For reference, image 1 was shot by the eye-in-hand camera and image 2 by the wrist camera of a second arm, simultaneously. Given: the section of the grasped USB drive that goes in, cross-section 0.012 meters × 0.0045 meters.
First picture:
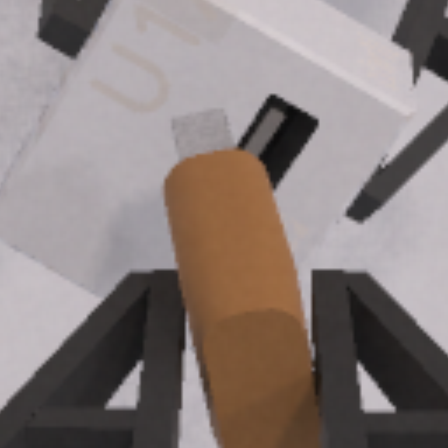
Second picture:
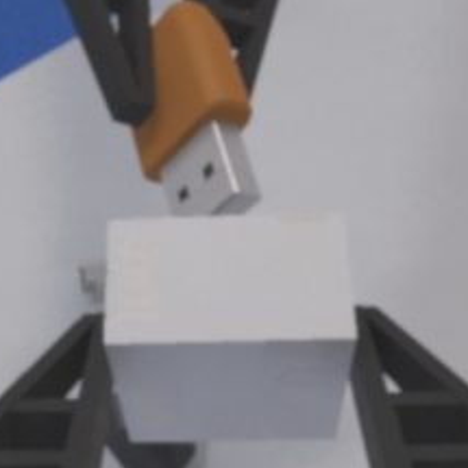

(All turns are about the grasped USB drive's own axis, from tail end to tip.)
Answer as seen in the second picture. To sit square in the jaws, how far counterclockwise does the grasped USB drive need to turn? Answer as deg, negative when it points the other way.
9
